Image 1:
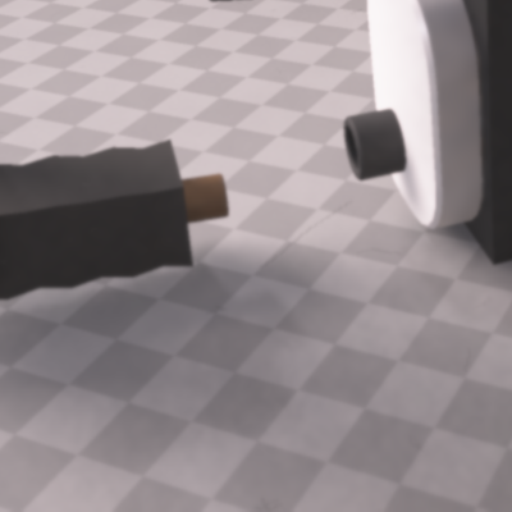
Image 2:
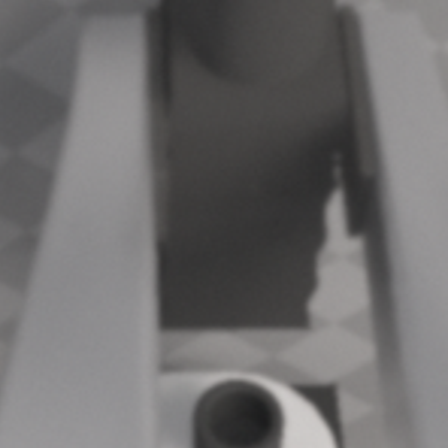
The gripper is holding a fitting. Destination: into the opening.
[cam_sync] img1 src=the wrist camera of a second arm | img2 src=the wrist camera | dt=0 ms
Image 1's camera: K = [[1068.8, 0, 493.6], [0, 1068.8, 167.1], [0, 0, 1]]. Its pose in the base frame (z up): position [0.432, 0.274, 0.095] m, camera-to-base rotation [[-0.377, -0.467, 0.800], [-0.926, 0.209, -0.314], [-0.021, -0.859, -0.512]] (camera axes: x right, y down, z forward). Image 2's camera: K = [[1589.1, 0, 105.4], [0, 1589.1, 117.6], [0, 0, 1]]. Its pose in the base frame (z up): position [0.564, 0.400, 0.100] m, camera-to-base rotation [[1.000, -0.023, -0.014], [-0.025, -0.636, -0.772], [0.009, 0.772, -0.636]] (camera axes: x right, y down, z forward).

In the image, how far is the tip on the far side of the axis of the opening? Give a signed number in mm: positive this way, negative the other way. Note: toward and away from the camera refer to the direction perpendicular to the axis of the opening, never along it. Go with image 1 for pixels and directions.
-1
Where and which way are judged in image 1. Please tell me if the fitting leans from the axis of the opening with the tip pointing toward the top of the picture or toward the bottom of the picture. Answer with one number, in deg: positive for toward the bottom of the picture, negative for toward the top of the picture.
3.4
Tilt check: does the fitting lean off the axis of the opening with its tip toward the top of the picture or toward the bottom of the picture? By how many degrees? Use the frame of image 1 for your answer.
3.4° down
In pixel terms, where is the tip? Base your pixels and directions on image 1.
[225, 195]
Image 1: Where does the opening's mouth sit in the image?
[351, 149]
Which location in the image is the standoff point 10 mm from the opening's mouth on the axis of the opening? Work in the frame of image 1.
[288, 162]
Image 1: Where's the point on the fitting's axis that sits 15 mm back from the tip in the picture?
[120, 211]
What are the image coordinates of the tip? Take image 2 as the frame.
[227, 301]
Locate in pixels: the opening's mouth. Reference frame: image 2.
[239, 417]
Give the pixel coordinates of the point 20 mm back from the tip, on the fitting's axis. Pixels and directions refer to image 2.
[238, 194]
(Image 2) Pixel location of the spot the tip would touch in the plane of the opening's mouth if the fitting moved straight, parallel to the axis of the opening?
[221, 400]
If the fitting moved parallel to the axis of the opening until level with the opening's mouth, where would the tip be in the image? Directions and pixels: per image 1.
[356, 166]
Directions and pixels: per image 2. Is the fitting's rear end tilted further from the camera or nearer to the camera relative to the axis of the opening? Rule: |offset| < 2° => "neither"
Nearer
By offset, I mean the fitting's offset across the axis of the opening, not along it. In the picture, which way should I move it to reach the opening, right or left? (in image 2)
right
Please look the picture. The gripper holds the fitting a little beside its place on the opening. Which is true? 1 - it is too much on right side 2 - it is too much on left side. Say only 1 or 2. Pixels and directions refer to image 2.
2
